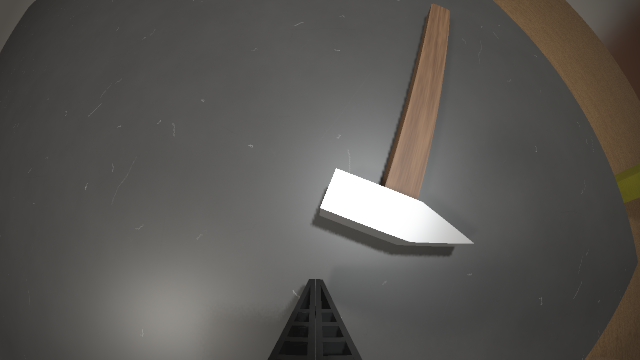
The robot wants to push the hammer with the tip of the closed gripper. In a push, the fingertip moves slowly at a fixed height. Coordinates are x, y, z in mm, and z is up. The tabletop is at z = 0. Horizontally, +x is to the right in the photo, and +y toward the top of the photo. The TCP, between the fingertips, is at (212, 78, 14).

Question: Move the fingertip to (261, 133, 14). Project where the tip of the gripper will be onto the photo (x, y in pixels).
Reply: (403, 189)

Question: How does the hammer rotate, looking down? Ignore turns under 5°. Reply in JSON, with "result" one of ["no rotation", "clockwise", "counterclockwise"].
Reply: {"result": "no rotation"}
